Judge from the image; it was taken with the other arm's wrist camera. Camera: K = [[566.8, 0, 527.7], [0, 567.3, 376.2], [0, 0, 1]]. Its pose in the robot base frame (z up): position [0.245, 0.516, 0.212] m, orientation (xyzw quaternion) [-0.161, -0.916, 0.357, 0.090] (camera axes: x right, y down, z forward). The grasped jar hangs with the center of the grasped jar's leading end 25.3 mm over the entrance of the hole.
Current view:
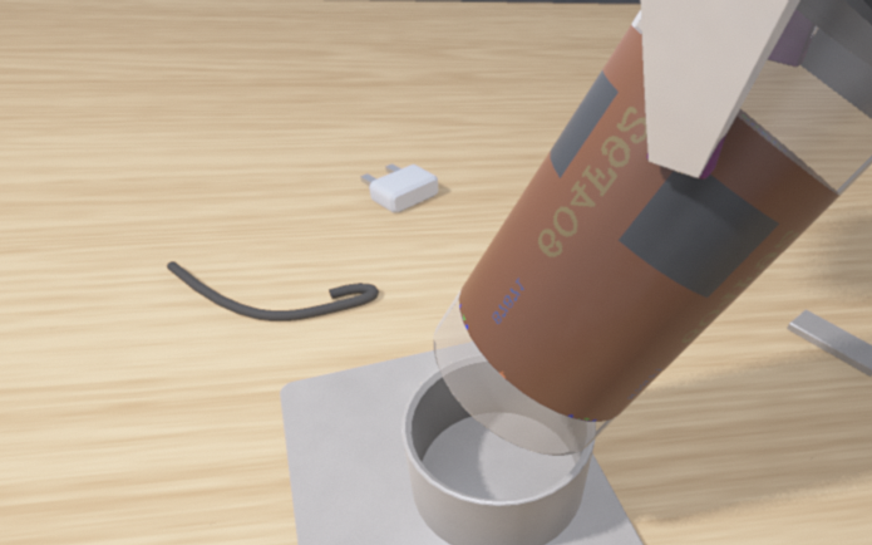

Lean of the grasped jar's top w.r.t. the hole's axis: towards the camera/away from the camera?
Away

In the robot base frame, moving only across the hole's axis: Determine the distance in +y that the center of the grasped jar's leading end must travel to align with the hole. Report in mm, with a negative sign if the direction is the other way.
-4.7

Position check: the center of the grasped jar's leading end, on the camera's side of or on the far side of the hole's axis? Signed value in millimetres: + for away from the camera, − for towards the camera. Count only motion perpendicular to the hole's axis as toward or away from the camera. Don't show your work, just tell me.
-2.8

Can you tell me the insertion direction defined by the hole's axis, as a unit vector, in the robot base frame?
[0.00, 0.00, -1.00]

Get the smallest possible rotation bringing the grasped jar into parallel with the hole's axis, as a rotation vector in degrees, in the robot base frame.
[4, 30, 0]

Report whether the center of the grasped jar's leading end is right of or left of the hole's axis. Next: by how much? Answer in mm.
Right, 5.6 mm
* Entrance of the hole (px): (499, 419)
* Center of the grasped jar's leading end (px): (516, 380)
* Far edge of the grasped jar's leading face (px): (513, 327)
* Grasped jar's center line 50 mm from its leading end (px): (605, 271)
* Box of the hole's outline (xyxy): [411, 357, 587, 496]
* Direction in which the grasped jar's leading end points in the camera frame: [-0.54, 0.65, 0.53]
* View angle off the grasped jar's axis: 56.7°
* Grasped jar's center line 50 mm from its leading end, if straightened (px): (523, 259)
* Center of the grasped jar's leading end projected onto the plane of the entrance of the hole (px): (514, 425)
